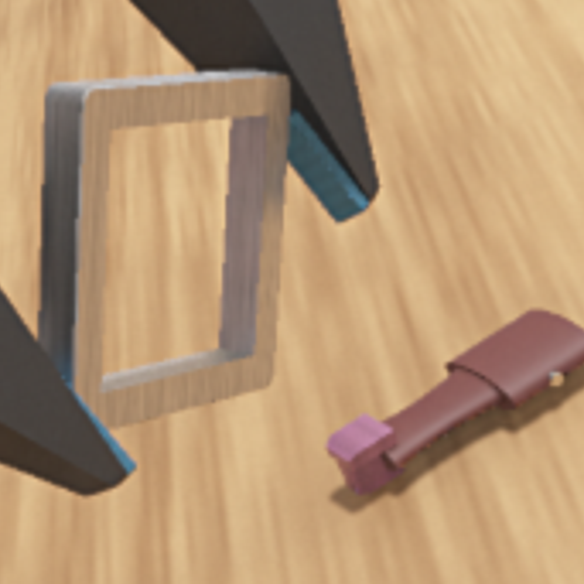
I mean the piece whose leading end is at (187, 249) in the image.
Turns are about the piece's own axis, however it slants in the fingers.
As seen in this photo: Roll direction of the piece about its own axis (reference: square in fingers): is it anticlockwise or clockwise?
Clockwise

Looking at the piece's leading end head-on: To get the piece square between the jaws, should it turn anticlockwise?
Yes

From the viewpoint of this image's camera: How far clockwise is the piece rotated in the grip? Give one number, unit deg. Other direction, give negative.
30

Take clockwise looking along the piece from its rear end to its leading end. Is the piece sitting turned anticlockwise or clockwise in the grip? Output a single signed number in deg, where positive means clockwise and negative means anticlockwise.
-30
